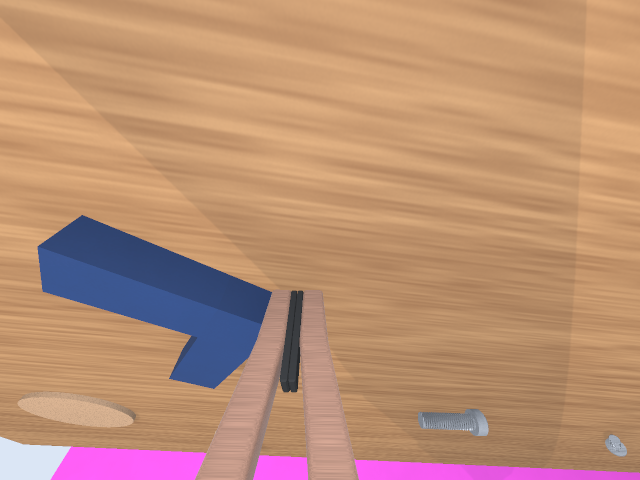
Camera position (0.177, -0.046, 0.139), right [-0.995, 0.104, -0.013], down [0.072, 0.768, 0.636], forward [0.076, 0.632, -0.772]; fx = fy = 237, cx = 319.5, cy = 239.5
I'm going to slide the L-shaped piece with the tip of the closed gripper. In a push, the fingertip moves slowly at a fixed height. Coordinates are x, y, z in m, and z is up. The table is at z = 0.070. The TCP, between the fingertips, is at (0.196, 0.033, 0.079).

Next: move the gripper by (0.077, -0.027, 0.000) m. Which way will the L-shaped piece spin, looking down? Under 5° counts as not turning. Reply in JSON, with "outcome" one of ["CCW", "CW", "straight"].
{"outcome": "CCW"}
